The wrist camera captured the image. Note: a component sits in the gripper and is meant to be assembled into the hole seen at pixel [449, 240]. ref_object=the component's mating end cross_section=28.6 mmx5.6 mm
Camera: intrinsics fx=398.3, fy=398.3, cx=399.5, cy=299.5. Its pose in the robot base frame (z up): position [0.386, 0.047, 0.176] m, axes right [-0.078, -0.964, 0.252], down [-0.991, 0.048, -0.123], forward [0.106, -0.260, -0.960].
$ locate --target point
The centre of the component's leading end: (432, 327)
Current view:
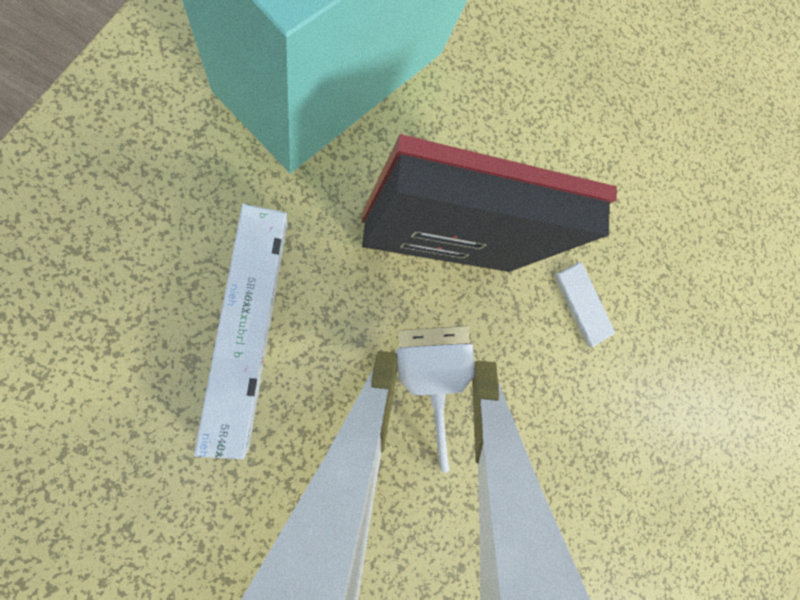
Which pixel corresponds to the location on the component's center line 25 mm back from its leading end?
(437, 389)
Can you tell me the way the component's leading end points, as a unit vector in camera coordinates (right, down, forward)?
[-0.06, -0.99, 0.10]
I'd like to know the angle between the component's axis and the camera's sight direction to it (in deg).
89 deg
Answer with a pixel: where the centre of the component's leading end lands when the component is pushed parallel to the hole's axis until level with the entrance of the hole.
(439, 248)
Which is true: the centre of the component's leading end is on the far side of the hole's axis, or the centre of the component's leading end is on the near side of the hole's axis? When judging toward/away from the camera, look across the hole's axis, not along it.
far side
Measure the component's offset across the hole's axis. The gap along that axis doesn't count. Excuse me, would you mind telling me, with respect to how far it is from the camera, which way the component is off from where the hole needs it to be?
Too far from the camera
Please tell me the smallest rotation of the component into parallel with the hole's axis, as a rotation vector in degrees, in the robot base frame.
[0, 1, -10]
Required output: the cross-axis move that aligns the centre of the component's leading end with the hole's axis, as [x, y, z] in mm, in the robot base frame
[0.1, 0.5, 12.2]
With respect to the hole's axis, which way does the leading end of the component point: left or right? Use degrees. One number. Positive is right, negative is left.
-9
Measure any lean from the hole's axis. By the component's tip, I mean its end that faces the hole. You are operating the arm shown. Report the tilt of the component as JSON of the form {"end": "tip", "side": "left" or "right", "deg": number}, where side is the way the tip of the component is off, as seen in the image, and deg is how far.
{"end": "tip", "side": "left", "deg": 9}
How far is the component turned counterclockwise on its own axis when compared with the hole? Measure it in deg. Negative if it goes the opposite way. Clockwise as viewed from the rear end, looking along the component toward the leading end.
+19
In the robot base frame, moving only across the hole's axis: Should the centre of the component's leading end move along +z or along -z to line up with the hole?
+z
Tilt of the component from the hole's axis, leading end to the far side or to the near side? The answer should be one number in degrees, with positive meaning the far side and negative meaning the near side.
-4
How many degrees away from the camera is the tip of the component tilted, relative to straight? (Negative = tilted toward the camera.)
-4°
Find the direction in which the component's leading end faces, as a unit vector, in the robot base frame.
[1.00, -0.01, 0.01]
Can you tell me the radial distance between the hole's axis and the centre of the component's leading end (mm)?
12.2 mm
